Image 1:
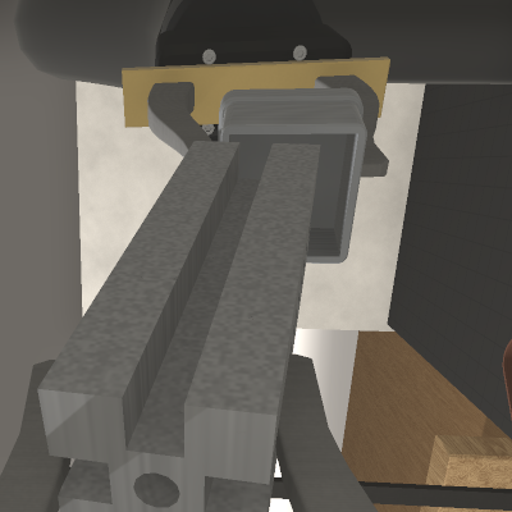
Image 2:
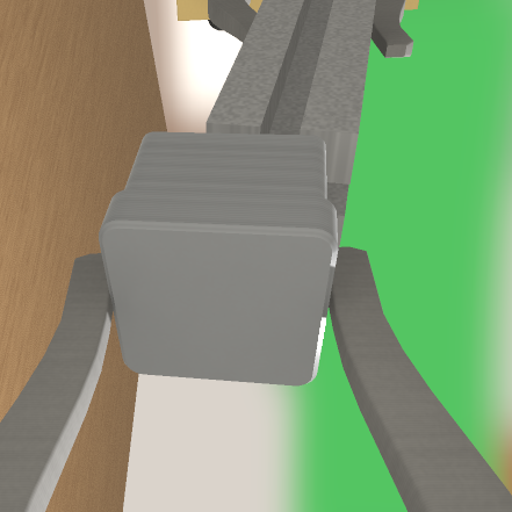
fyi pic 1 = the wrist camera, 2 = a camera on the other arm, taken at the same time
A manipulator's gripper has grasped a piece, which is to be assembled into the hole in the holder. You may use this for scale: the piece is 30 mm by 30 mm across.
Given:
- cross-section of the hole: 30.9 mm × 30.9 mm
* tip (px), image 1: [252, 205]
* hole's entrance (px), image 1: [287, 198]
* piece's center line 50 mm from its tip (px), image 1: [221, 298]
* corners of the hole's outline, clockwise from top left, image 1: [229, 134], [358, 133], [339, 256], [225, 255]
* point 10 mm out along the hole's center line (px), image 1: [288, 212]
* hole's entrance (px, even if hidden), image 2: [232, 210]
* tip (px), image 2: [276, 193]
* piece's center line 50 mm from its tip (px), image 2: [304, 88]
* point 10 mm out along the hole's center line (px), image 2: [236, 183]
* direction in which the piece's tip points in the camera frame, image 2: [-0.25, 0.73, -0.64]
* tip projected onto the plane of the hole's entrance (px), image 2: [274, 210]
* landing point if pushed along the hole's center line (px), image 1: [252, 197]

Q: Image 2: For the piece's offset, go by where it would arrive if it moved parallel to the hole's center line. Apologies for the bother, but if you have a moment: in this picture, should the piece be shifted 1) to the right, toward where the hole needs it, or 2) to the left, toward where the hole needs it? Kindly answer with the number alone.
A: 2

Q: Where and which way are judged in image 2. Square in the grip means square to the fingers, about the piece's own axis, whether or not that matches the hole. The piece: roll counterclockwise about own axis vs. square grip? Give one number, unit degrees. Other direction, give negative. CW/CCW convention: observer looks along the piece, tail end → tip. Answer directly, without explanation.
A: 0

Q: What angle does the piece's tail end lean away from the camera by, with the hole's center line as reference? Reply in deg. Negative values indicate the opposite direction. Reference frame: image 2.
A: 0

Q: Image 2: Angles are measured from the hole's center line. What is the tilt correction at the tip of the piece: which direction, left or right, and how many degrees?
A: Right, 6°

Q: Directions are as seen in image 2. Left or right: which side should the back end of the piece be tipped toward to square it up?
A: Left

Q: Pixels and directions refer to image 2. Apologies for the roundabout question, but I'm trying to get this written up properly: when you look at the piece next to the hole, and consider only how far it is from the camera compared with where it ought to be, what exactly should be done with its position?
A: Move it farther from the camera
